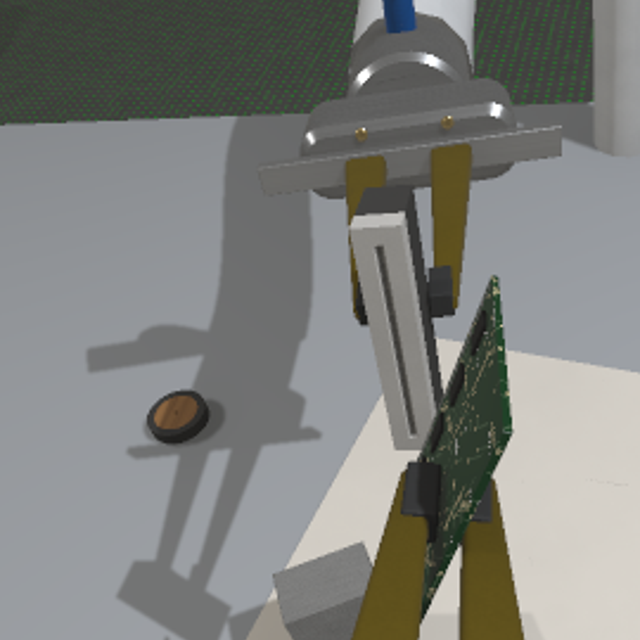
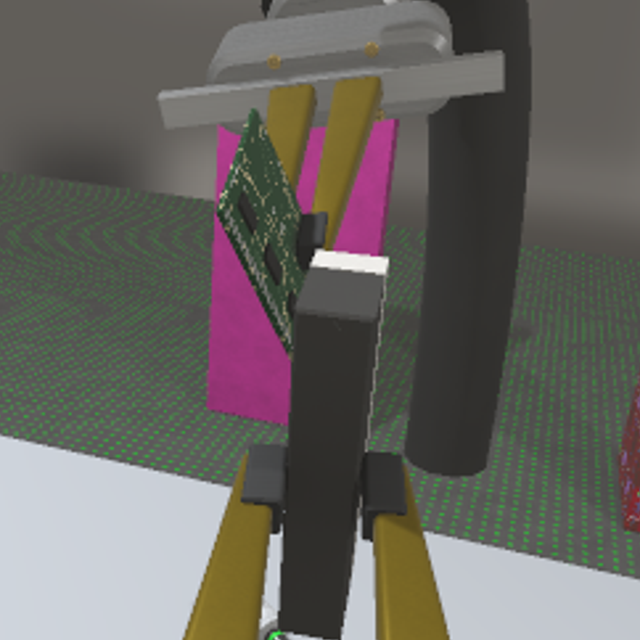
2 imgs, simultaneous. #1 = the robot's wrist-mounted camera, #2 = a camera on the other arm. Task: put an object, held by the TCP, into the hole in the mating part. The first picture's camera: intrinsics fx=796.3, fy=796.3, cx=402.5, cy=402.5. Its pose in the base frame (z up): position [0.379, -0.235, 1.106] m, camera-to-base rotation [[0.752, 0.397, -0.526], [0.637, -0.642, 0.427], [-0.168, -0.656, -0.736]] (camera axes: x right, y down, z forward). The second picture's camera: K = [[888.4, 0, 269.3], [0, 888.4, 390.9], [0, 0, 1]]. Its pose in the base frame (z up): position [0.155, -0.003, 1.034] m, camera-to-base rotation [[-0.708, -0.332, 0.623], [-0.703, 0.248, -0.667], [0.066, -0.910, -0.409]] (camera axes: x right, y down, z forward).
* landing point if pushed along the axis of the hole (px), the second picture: (255, 389)

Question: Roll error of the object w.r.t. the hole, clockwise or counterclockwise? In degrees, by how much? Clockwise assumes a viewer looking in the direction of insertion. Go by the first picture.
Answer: clockwise, 25°

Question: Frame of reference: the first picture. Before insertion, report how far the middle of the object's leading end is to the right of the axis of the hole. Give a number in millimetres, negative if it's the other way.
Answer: 15.0

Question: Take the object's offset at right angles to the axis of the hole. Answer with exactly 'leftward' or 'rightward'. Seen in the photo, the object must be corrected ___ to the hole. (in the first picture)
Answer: leftward
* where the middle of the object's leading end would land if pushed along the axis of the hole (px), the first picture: (457, 331)
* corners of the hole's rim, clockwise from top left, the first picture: (375, 250), (382, 250), (416, 434), (409, 434)
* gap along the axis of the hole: 24.7 mm

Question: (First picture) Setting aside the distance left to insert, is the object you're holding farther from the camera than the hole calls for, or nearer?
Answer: Nearer
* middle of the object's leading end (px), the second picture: (278, 331)
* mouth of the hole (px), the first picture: (397, 350)

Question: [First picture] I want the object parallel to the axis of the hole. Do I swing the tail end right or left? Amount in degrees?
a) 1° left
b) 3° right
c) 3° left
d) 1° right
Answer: c

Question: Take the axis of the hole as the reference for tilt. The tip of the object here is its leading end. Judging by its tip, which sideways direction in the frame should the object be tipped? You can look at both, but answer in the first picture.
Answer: Right
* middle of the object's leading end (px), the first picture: (448, 389)
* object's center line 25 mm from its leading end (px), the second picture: (288, 275)
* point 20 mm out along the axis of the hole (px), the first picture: (386, 396)
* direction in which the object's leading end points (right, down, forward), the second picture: [-0.11, 0.62, -0.78]
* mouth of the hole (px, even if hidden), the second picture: (337, 423)
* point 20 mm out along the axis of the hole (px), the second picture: (349, 373)

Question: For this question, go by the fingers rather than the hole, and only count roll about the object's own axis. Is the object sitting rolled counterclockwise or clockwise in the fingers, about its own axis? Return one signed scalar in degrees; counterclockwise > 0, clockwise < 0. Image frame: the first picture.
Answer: -14

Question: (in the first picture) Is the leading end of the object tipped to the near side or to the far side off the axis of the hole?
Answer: far side

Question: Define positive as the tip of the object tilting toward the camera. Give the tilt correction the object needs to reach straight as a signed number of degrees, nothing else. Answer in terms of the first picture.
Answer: 7
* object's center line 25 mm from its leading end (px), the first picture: (447, 451)
